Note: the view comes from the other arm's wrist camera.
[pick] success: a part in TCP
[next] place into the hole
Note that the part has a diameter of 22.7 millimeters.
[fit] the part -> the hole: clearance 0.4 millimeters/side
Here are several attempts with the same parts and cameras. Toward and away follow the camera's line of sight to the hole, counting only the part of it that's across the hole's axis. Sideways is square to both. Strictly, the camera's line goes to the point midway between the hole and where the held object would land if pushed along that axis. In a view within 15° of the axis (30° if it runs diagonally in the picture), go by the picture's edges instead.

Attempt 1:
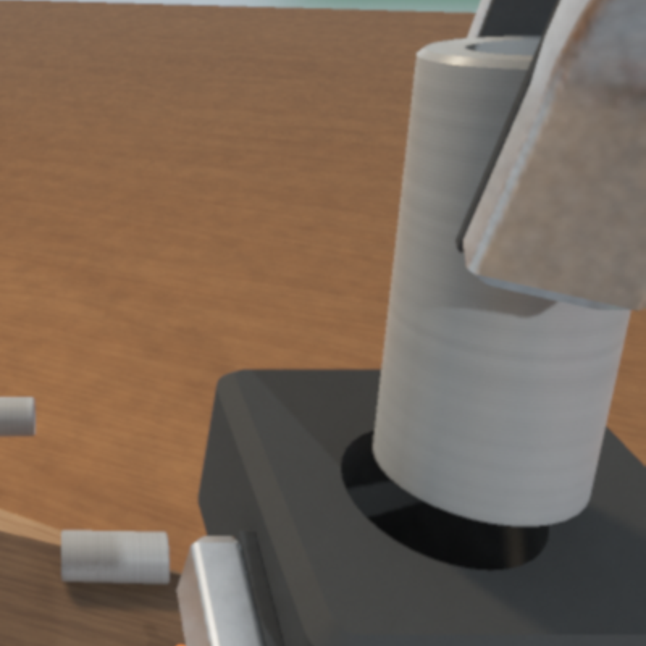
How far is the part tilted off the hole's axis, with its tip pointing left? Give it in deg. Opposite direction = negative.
-8.6

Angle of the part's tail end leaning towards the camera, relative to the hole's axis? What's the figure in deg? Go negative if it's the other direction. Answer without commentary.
-5.8

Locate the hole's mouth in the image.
(440, 491)

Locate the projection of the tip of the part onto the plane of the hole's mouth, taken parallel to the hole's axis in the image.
(462, 496)

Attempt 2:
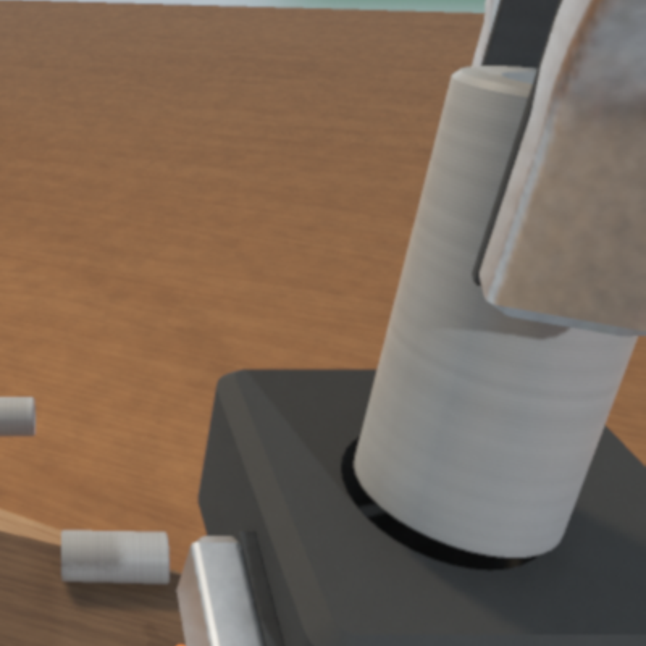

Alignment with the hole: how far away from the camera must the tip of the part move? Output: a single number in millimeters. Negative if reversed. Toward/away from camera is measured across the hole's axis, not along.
1.6

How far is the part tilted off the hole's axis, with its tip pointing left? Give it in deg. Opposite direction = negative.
-2.5

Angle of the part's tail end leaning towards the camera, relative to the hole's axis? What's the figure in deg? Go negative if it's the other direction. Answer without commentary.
-8.6

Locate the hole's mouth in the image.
(440, 491)

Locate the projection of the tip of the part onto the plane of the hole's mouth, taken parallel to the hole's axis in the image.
(448, 504)

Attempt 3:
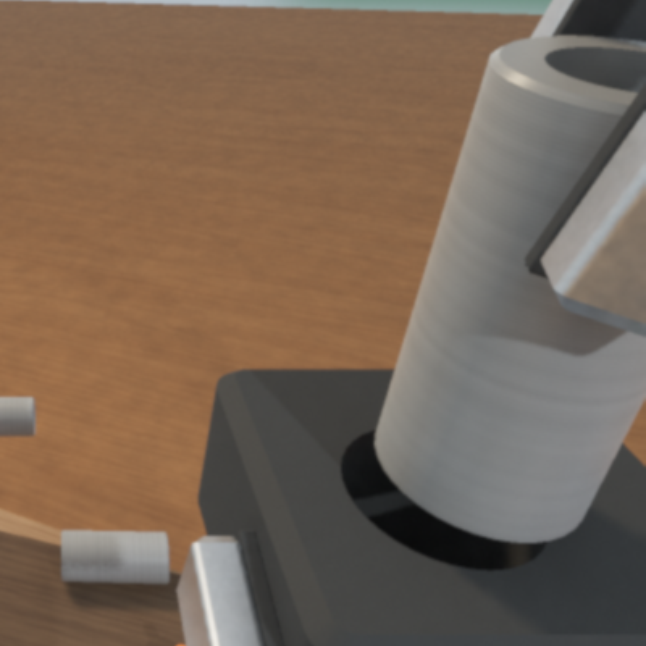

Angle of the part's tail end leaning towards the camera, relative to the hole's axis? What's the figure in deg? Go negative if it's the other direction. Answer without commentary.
1.5

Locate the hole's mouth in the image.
(440, 491)

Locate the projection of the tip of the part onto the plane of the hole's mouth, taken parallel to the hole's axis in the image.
(463, 497)

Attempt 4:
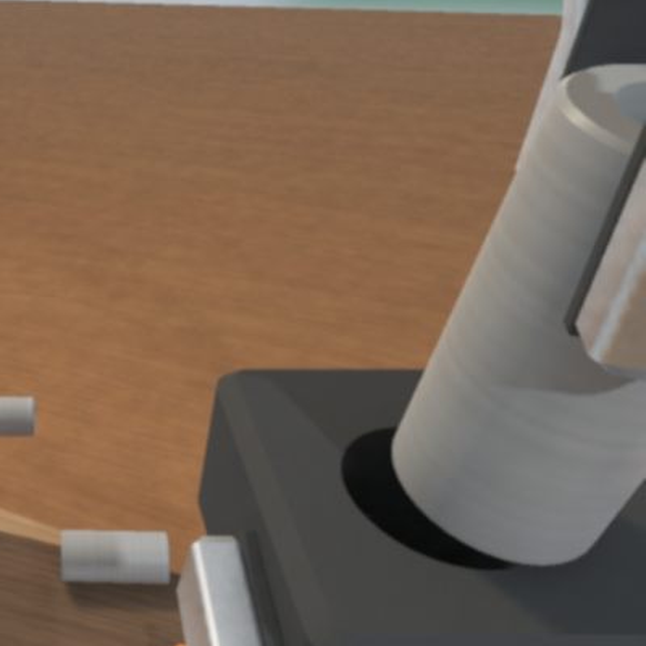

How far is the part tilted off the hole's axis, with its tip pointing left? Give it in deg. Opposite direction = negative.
5.2

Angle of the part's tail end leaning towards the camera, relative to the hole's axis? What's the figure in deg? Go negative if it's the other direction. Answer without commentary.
5.6

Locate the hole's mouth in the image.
(440, 491)

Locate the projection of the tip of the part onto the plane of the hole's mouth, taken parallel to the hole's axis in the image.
(483, 500)

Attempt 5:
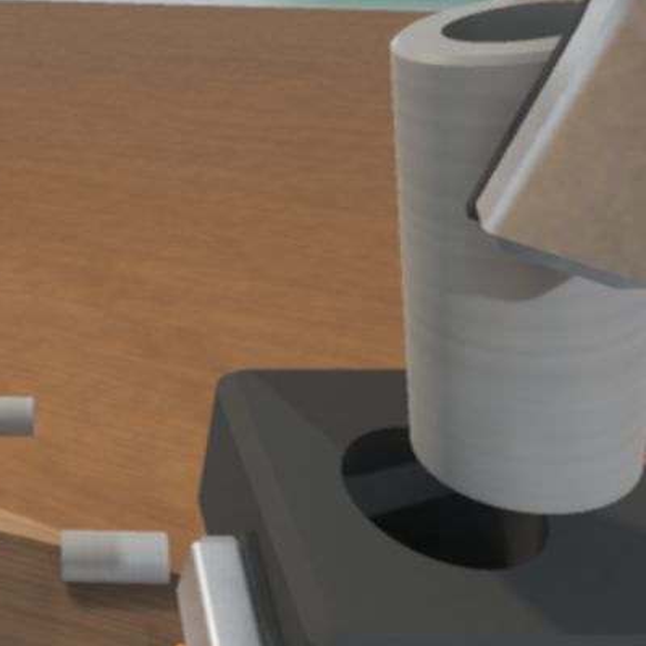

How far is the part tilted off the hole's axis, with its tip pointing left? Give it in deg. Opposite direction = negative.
-14.2

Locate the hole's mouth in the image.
(440, 491)

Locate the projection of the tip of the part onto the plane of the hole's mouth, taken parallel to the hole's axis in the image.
(492, 506)

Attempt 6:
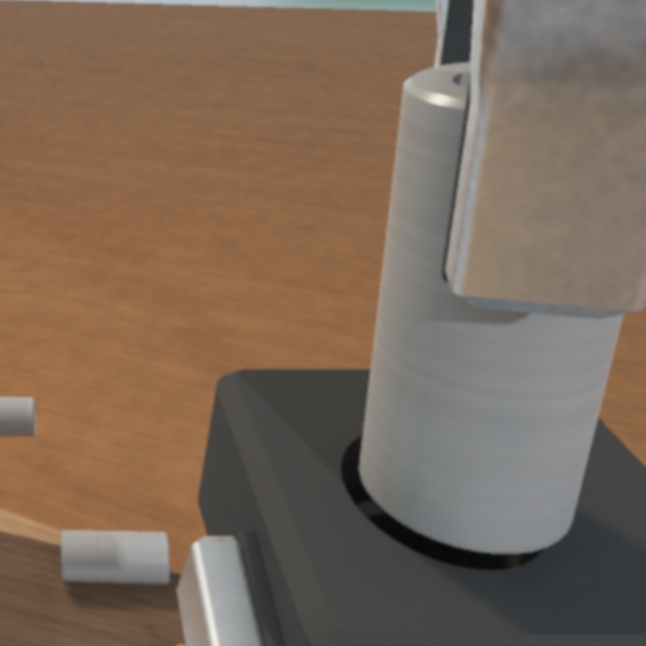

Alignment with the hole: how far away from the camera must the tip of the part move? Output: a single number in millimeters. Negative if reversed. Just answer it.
0.7

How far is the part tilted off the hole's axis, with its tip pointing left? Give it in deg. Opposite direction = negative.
-7.4

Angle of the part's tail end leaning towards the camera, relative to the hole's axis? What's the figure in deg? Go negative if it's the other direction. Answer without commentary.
-2.5

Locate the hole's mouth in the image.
(440, 491)

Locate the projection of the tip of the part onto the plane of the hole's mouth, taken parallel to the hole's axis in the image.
(454, 501)

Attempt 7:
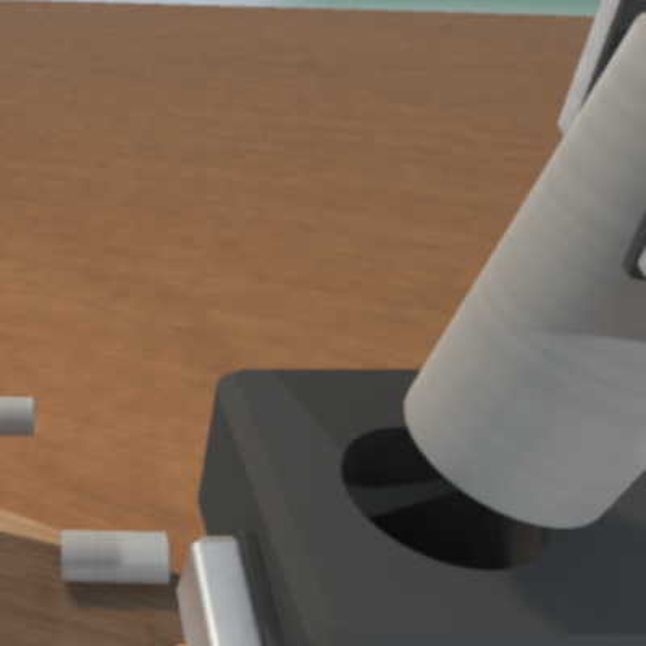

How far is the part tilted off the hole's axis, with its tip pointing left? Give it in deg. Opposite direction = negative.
10.0

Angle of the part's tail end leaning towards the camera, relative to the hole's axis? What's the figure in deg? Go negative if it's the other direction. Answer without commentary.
1.7

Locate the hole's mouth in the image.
(440, 491)

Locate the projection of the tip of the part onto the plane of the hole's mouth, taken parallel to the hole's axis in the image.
(481, 498)

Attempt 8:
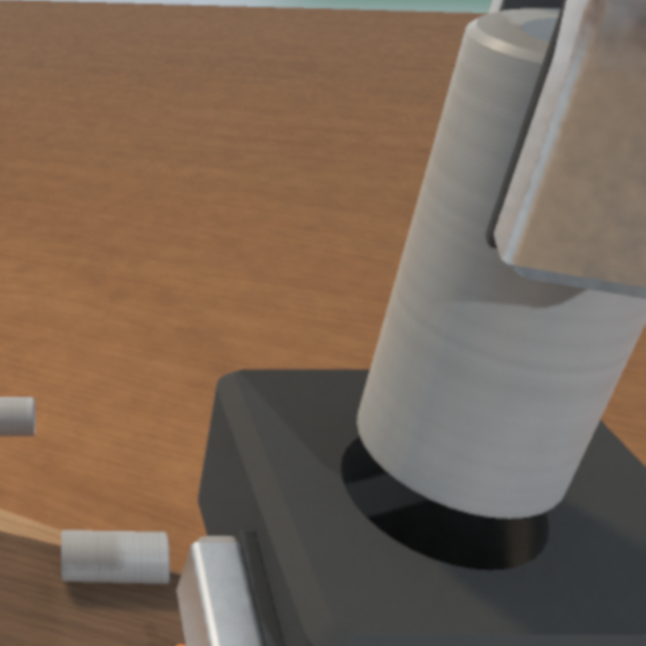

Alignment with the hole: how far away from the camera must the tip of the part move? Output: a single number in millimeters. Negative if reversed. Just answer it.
0.0

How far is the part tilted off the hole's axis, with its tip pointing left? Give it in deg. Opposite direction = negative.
0.0

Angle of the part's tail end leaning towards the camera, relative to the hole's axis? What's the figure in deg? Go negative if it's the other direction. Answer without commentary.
0.0

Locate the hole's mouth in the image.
(440, 491)

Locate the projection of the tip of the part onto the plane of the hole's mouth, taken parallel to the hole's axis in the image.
(440, 491)
